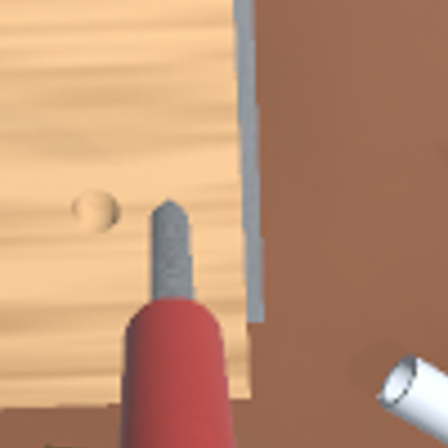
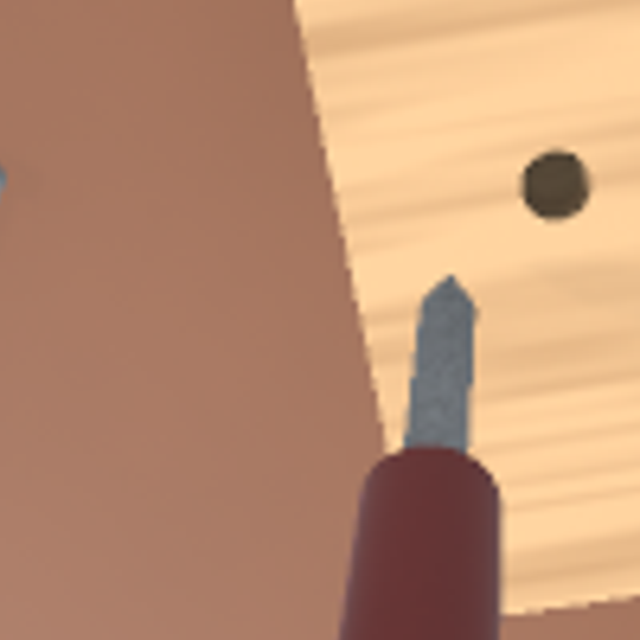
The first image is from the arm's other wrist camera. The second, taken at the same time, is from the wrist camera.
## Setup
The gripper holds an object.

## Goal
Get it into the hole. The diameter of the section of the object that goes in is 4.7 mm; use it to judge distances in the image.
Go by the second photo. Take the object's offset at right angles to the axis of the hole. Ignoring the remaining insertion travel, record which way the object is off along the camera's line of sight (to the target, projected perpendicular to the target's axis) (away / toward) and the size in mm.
Away, 4.8 mm

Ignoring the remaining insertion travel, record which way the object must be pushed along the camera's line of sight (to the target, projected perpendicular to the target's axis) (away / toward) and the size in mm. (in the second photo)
Toward, 4.8 mm

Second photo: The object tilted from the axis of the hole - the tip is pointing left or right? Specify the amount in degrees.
3 degrees right

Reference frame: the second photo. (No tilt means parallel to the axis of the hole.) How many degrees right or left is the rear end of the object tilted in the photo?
3° left.

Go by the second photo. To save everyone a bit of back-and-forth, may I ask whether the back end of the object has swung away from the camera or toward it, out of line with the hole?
Away

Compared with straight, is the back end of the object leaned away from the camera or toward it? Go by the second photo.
Away from the camera

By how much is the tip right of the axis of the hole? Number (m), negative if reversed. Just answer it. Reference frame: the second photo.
-0.0102

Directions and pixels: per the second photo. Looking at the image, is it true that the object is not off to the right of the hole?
Yes
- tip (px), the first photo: x=168, y=200
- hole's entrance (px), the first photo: x=95, y=211
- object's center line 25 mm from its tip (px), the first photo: x=171, y=283
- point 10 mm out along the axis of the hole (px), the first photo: x=88, y=244
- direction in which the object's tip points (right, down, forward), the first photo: [-0.09, -0.49, 0.87]
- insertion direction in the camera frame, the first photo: [-0.03, -0.54, 0.84]
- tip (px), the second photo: x=450, y=278
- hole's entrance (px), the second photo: x=556, y=186
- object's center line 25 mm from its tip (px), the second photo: x=438, y=413
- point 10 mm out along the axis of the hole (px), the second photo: x=564, y=221
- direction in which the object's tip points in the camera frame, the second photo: [0.00, -0.57, 0.82]
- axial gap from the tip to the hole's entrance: 0.0073 m
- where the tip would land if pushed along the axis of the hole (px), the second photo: x=449, y=251
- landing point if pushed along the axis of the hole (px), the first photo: x=170, y=178

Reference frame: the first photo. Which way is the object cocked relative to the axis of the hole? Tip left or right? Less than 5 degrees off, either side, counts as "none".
none
